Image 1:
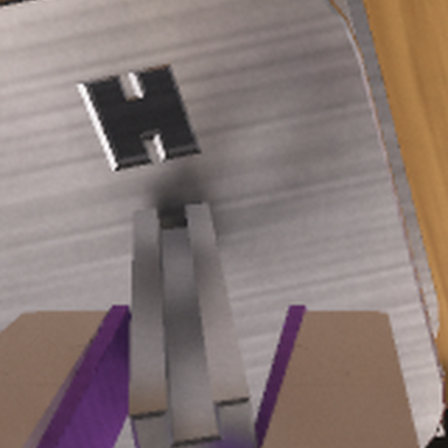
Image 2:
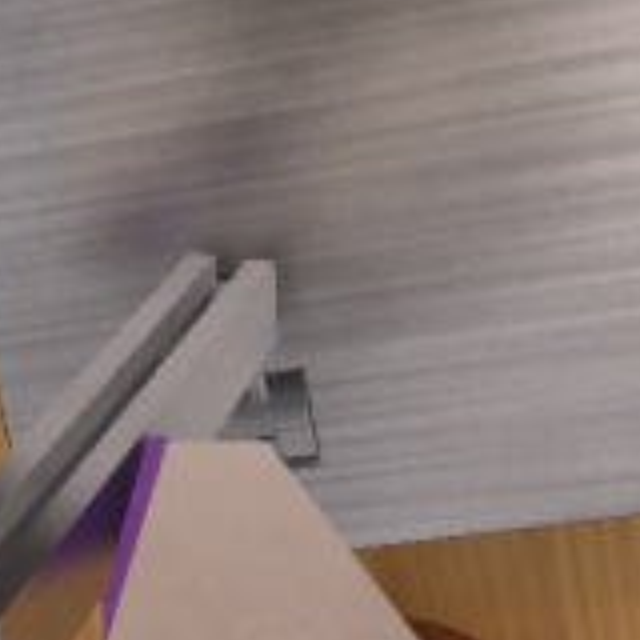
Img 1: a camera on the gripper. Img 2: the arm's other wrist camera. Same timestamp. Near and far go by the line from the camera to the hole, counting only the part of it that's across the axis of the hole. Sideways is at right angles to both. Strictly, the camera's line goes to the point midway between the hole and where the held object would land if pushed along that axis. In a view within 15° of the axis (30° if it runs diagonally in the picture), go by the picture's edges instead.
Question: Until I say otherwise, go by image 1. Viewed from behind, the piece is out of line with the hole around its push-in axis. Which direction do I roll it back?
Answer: Counterclockwise
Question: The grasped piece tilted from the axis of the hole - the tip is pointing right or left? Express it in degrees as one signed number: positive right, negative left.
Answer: -6
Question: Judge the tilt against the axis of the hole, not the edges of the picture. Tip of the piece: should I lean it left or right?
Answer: Right.
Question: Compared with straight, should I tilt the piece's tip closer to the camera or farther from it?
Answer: Closer to the camera.
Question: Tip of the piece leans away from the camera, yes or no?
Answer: Yes
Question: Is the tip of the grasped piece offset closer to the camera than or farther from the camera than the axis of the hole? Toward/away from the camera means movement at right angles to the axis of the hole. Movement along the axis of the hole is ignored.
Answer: farther
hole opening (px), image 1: [140, 118]
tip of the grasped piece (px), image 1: [176, 240]
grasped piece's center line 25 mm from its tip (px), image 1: [184, 314]
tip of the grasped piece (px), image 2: [234, 296]
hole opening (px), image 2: [261, 423]
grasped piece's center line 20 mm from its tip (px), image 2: [154, 398]
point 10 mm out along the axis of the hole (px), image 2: [249, 464]
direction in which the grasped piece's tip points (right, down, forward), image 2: [0.30, -0.41, 0.86]
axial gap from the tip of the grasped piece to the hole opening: 2.9 mm
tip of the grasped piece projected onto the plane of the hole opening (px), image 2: [238, 288]
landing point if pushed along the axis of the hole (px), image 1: [180, 230]
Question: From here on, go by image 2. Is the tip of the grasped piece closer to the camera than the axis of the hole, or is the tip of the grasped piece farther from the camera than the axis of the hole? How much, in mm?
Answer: 12.2 mm closer
